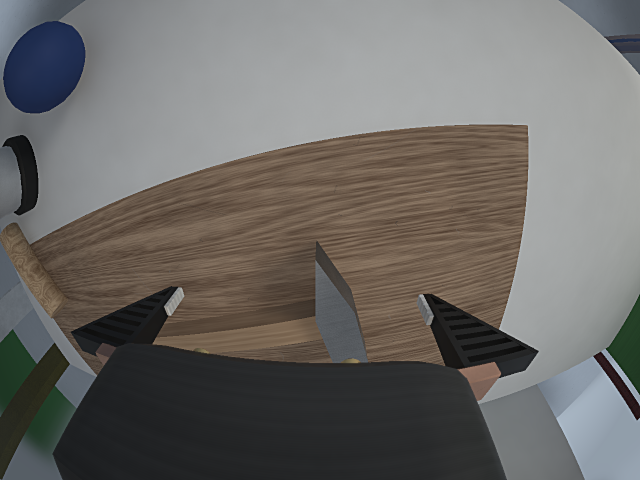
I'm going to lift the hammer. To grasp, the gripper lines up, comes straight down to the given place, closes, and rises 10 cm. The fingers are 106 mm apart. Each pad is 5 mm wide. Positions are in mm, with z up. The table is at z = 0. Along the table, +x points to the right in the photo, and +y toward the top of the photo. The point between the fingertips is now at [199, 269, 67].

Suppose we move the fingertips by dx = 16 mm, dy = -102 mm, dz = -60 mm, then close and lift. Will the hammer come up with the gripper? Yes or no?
No

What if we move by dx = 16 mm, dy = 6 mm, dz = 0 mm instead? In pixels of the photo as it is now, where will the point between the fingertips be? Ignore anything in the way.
[335, 287]
